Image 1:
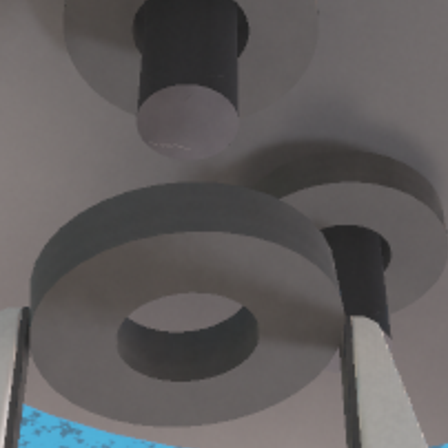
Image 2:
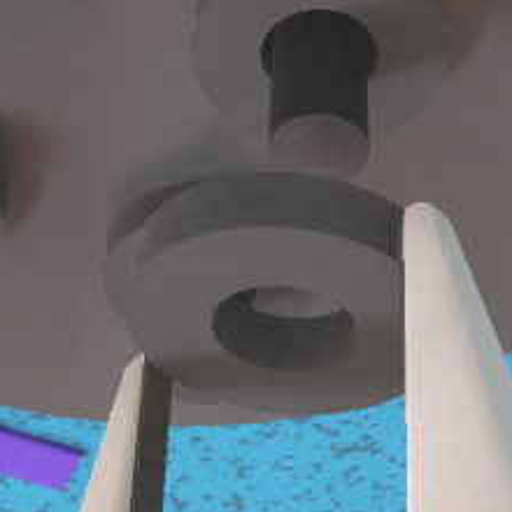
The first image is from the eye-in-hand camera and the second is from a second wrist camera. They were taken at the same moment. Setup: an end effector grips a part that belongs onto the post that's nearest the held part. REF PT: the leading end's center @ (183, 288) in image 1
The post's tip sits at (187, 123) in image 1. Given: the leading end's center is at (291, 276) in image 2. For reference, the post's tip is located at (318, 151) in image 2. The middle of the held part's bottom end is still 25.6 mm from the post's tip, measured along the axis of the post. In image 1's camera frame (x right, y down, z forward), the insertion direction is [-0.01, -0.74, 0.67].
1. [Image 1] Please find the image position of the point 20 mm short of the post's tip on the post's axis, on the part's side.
(184, 229)

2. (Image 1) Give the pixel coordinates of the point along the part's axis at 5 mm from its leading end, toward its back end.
(186, 319)

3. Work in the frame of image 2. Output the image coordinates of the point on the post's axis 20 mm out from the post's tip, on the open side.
(317, 261)

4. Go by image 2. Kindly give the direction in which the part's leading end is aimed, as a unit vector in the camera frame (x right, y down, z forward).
[0.07, -0.77, 0.64]

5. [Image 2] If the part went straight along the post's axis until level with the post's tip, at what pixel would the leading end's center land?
(295, 132)

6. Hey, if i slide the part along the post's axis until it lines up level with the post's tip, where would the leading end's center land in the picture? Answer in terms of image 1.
(187, 149)

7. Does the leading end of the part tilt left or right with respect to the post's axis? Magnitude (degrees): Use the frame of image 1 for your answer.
Left, 5 degrees

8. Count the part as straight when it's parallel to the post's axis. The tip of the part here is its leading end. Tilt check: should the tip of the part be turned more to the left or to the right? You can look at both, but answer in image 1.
right

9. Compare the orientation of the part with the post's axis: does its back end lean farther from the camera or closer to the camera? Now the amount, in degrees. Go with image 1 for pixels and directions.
0 degrees

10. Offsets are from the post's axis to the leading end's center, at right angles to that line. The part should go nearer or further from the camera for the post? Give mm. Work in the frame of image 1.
Nearer, 4.9 mm.
